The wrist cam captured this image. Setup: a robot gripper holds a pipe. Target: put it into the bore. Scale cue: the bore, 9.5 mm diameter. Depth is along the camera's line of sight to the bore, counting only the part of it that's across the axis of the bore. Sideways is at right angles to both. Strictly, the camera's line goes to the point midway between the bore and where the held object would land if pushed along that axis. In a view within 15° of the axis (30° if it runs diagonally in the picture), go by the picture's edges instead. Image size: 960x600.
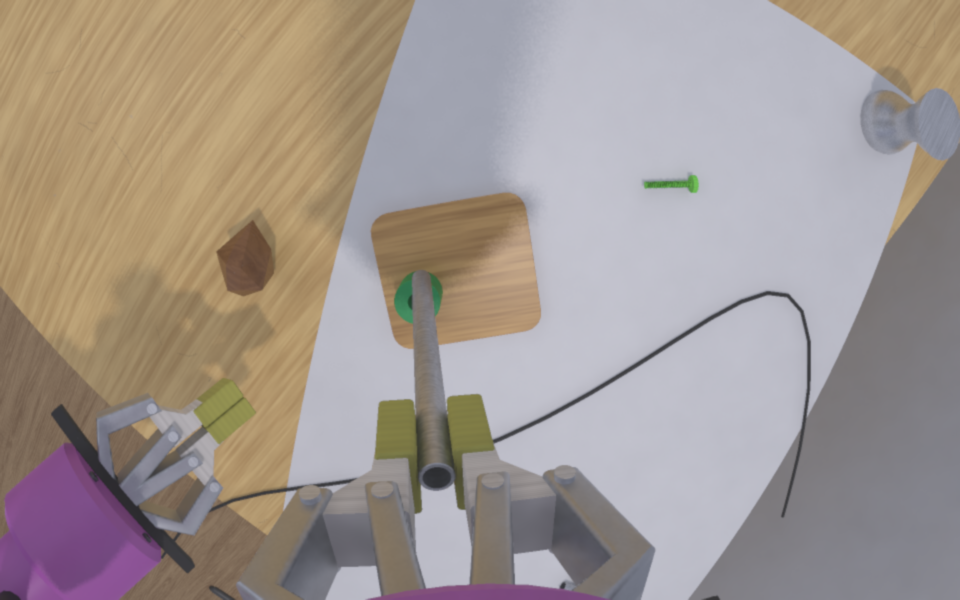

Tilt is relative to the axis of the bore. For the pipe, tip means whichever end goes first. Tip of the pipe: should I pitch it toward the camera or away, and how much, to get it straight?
Away, 2°
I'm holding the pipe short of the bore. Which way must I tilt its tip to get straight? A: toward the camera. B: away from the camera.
B
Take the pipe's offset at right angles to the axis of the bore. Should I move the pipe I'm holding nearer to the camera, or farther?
I should move it farther.
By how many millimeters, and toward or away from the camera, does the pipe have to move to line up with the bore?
15.2 mm away from the camera.
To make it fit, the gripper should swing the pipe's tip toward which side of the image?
Right
